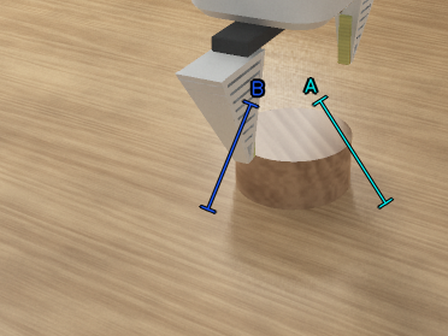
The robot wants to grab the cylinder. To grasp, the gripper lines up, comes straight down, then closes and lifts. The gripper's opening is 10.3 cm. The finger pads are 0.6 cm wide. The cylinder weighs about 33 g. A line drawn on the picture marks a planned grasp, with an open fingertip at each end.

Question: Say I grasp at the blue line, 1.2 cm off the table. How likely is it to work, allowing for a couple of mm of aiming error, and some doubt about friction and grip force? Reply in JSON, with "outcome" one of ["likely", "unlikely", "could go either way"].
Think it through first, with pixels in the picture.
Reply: Open fingertips: [207, 209] and [250, 104]
Way in: clear.
The fingers overlap it by 1.2 cm from their tips.
They meet a corner or a slope.
That's too steep for friction to hold.
Answer: {"outcome": "unlikely"}
